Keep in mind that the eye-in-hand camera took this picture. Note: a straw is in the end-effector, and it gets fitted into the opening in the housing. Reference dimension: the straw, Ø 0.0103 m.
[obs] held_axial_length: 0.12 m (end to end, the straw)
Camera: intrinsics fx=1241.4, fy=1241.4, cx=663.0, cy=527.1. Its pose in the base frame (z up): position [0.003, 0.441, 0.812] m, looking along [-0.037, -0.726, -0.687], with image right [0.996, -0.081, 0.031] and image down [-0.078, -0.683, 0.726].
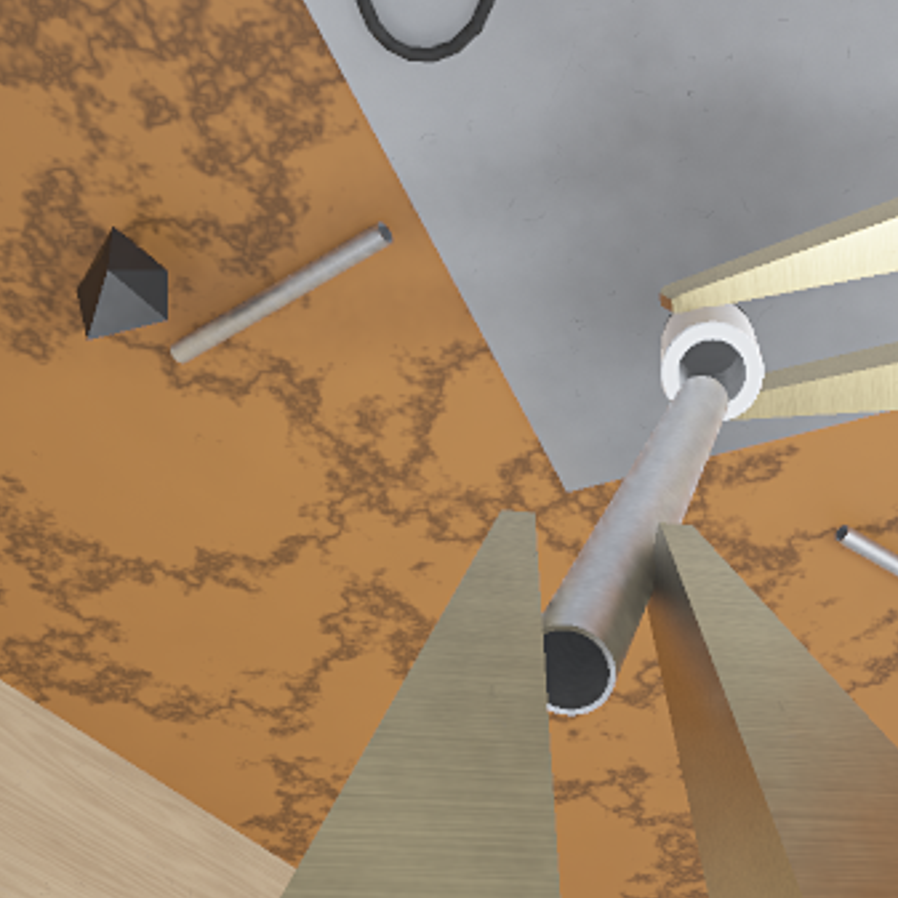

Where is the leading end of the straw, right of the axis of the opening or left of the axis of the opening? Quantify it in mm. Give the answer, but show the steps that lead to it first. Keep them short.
Tip at (702, 402), opening at (711, 373)
Gap along the axis ≈ 24.9 mm
Pushed straight in, it lands at (699, 373)
Its miss has a component of 12.2 px left
Scale that way ≈ 4.71 px/mm
Offset = 12.2 / 4.71 = 2.6 mm
Answer: left, 2.6 mm

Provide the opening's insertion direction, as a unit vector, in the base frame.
[0.00, -0.45, -0.89]

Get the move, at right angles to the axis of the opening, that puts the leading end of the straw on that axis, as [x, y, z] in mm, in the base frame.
[2.6, -0.1, 0.1]

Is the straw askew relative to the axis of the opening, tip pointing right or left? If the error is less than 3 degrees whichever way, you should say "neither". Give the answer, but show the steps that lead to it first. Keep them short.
Tip at (702, 402)
50 mm back along its center line: (664, 476)
If it were straight, that would be at (708, 479)
The difference has a component of 43.9 px left
At about 6.42 px/mm, that's 43.9 / 6.42 = 6.8 mm
Its rear end leans asin(6.8 / 50) = 8° that way, so its tip points right
Answer: right

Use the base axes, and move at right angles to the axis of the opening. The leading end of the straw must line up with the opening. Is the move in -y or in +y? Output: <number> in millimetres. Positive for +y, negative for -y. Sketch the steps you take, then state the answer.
Move right ≈ 2.6 mm, along [1.00, -0.08, 0.04]
Move down in the image ≈ -0.1 mm, along [-0.09, -0.89, 0.45]
y: 2.6 × -0.08 + -0.1 × -0.89 = -0.1 mm
Answer: -0.1

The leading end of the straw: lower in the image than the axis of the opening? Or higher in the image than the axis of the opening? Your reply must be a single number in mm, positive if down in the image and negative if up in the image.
0.1

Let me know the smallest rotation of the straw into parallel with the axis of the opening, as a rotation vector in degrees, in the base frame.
[1, 7, -4]
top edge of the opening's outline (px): (712, 339)
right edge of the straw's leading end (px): (728, 402)
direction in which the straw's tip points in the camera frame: [0.15, -0.33, 0.93]
